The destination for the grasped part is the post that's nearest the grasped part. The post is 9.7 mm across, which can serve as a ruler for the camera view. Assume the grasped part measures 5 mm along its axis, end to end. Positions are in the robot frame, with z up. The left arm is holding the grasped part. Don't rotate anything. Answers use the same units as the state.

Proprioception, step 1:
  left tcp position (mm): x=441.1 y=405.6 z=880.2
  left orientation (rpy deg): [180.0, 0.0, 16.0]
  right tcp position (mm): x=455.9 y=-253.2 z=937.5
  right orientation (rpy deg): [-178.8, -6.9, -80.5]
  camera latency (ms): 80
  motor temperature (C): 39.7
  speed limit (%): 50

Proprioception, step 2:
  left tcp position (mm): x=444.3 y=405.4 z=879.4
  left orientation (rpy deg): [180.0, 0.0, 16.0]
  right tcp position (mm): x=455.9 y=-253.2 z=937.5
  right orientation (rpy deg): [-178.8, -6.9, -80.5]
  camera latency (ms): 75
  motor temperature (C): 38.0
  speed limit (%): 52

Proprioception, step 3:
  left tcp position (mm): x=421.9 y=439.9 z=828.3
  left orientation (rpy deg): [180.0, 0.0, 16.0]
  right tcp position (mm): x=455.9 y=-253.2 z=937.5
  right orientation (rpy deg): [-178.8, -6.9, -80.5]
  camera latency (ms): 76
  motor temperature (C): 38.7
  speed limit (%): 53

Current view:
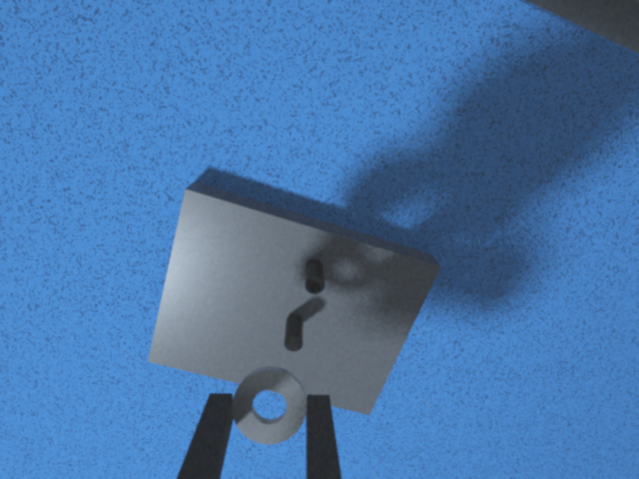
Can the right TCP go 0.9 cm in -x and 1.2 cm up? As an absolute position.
x=446.9 y=-253.2 z=949.5
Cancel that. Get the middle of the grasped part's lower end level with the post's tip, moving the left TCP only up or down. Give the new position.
x=421.9 y=439.9 z=790.1
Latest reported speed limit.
53%
